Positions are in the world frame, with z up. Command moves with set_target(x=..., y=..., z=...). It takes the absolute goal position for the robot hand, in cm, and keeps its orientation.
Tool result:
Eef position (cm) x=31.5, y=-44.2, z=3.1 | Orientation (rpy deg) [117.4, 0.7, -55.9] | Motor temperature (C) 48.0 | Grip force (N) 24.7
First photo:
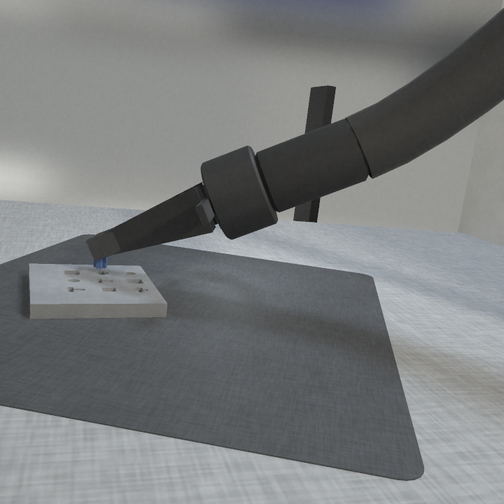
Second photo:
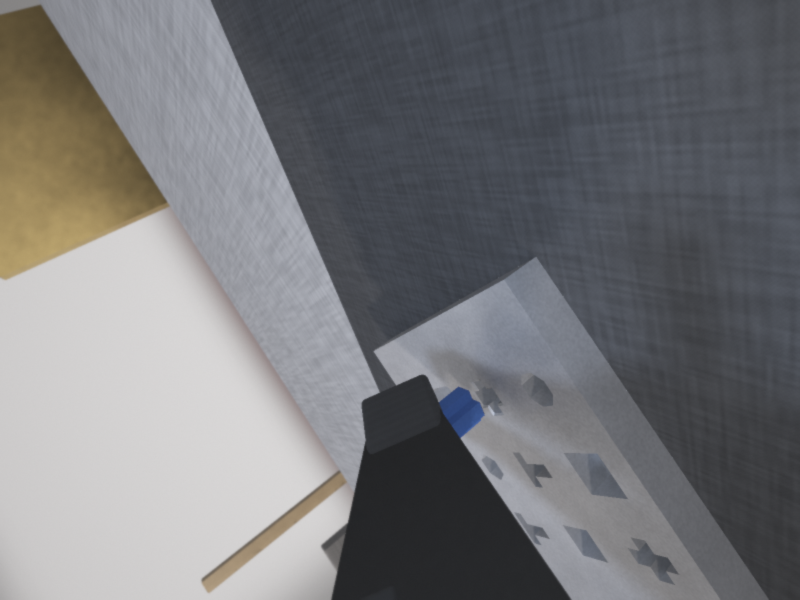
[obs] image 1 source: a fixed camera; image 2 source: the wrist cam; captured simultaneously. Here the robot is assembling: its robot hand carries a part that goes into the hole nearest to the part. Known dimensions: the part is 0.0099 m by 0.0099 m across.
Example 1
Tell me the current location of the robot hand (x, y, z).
x=31.5, y=-44.2, z=3.1

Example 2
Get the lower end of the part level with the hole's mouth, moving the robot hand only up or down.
set_target(x=31.5, y=-44.2, z=2.7)
